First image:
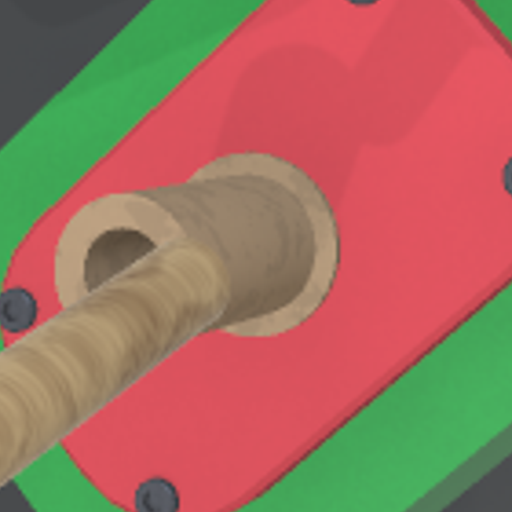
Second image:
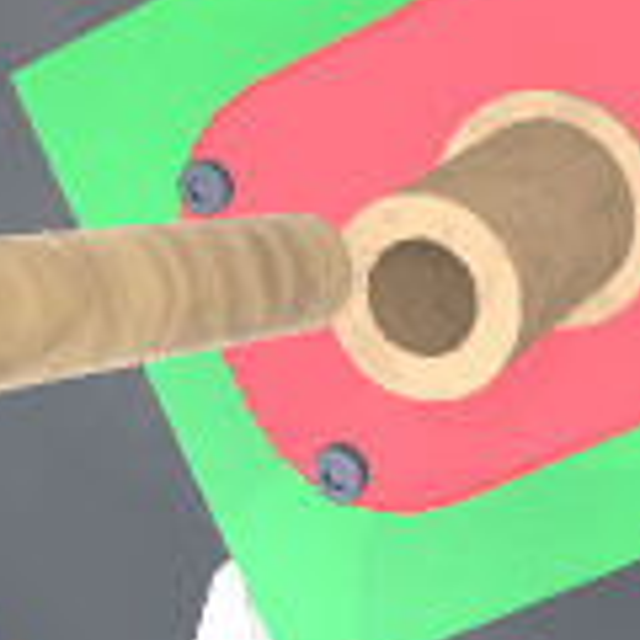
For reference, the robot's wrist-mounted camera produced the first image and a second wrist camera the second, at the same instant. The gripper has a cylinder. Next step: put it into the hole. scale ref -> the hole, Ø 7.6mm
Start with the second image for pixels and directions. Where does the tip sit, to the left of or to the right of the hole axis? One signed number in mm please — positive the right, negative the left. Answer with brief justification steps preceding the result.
Tip at (298, 271), hole at (422, 297)
Gap along the axis ≈ 3.4 mm
Pushed straight in, it lands at (318, 259)
Its miss has a component of 104.5 px to the left
Scale that way ≈ 14.65 px/mm
Offset = 104.5 / 14.65 = 7.1 mm
Final answer: -7.1

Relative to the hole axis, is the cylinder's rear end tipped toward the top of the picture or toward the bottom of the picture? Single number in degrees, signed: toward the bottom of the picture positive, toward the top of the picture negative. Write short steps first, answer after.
Tip at (298, 271)
30 mm back along its center line: (106, 298)
If it were straight, that would be at (85, 400)
The difference has a component of 101.8 px toward the top of the picture
At about 18.47 px/mm, that's 101.8 / 18.47 = 5.5 mm
Its rear end leans asin(5.5 / 30) = 11° that way, so its tip points toward the bottom of the picture
Final answer: -11

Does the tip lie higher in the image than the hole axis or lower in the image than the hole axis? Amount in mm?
1.7 mm higher

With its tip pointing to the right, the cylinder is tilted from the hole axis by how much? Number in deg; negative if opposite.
-2
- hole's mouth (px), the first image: (124, 273)
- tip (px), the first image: (187, 282)
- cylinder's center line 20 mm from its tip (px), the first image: (76, 362)
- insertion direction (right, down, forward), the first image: [0.46, 0.00, 0.89]
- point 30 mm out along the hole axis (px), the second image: (232, 430)
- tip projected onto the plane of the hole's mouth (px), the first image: (205, 278)

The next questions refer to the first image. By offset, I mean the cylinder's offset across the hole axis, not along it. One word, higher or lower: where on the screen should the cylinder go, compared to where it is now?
higher

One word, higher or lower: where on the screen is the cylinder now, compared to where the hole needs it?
lower

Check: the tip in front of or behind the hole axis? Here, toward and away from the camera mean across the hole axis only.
in front

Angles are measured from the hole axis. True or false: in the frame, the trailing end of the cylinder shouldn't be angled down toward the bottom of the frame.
True

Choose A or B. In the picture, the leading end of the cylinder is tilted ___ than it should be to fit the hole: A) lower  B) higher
B
